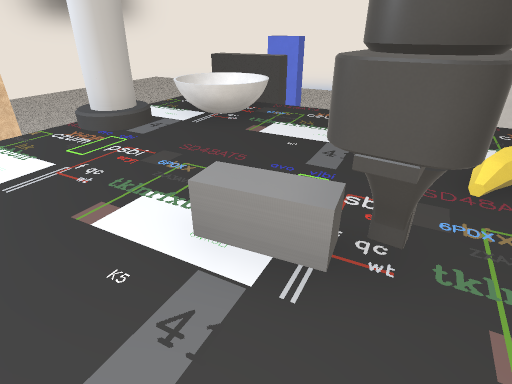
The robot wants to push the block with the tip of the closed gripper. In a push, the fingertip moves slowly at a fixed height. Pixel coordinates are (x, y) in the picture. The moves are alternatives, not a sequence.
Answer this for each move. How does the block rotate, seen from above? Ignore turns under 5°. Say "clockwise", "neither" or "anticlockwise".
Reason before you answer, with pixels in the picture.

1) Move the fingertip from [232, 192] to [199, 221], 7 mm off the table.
Center of mass: [265, 210]
Looking along the push, its line passes 37 mm right of the center of mass.
Pushing on the right turns it counterclockwise.
Answer: anticlockwise

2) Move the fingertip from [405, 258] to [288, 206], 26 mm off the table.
Center of mass: [265, 210]
Looking along the push, its line passes 1 mm right of the center of mass.
That leaves almost no lever to turn it.
Answer: neither
